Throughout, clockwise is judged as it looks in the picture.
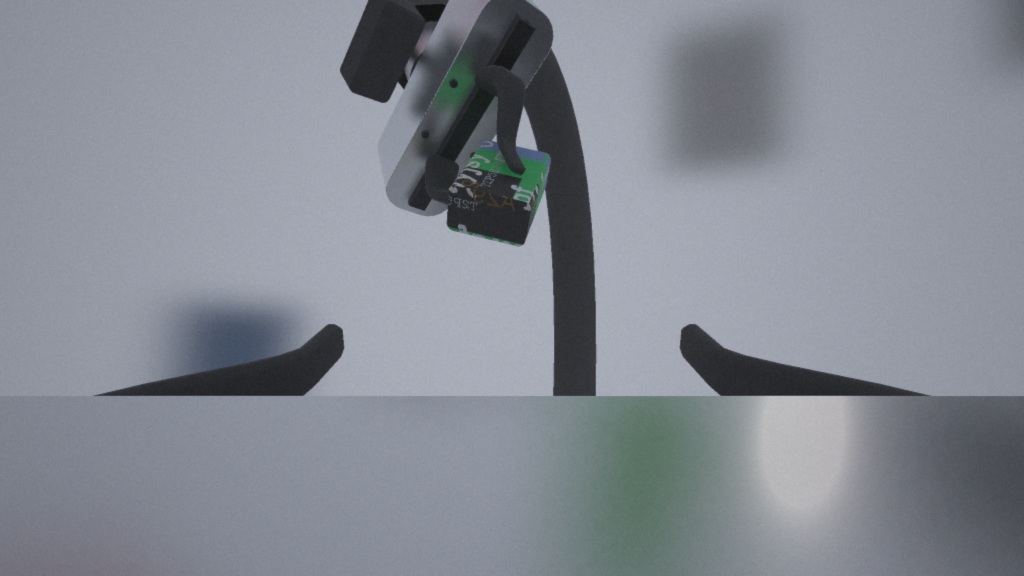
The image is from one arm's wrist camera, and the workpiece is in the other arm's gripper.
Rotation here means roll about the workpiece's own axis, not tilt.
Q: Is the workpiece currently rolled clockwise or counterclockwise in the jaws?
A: counterclockwise
